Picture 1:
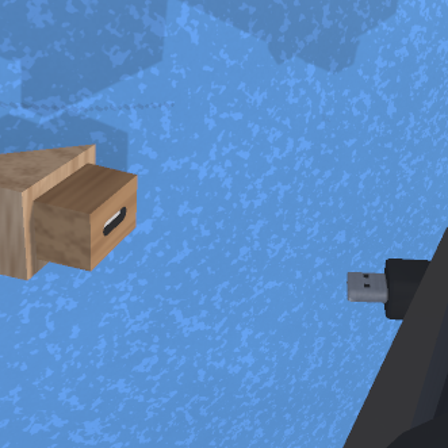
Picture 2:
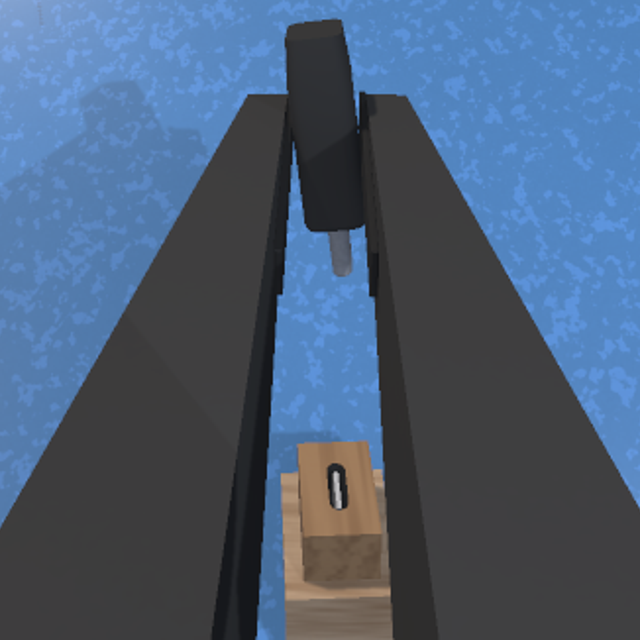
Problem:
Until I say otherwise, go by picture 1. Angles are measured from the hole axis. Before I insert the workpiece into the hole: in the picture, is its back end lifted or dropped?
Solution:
Lifted

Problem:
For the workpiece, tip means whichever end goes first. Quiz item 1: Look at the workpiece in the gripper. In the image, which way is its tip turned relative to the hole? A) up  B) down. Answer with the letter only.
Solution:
B

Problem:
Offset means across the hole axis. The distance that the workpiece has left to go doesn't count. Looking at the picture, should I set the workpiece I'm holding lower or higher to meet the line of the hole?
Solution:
higher

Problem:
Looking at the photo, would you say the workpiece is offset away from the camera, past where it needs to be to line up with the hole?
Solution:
No

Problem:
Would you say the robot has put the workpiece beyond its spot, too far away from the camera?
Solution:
No

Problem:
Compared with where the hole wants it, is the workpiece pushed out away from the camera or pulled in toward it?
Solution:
Pulled in

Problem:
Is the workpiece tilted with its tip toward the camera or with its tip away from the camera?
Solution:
It's tilted 5.0° with its tip toward the camera.

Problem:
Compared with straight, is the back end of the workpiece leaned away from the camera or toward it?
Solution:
Away from the camera
